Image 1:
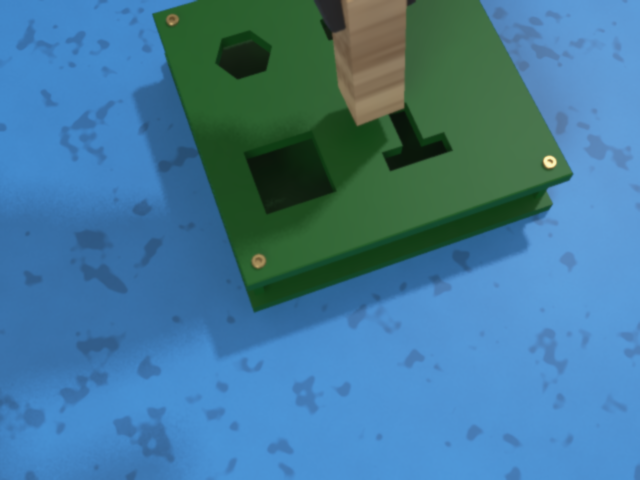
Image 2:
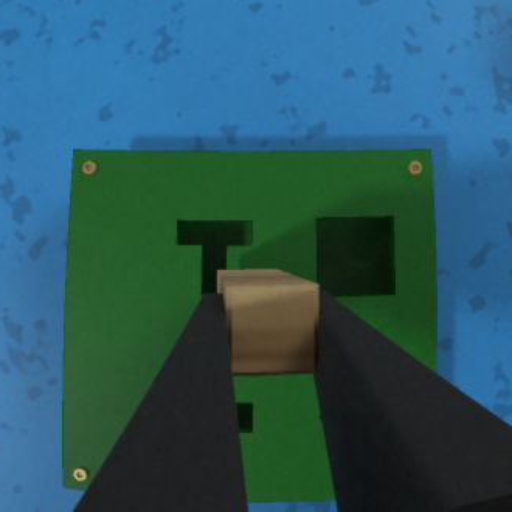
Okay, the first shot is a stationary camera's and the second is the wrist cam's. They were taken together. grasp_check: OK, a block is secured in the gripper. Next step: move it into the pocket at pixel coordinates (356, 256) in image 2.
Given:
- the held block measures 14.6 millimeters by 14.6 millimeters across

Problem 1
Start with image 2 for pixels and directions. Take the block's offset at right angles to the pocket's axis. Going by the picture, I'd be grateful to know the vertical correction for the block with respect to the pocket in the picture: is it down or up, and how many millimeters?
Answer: Up, 10 mm

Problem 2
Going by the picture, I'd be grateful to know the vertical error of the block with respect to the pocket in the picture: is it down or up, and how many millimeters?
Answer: Down, 10 mm

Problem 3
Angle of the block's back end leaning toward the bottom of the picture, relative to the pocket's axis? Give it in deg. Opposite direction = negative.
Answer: 3.1

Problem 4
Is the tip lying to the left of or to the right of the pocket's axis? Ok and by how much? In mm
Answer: left, 29 mm
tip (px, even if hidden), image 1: (370, 98)
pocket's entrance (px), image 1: (289, 171)
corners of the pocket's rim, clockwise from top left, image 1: (243, 152), (311, 130), (336, 191), (266, 214)
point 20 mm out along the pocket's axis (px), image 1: (286, 138)
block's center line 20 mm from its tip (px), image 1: (368, 57)
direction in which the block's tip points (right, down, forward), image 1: [0.09, 0.39, 0.92]
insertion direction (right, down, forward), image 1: [0.00, 0.37, 0.93]
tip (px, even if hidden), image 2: (246, 298)
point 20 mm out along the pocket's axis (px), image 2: (372, 254)
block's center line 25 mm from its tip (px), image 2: (255, 310)
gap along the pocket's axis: 8 mm
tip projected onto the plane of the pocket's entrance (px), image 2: (246, 296)
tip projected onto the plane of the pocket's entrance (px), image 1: (369, 113)
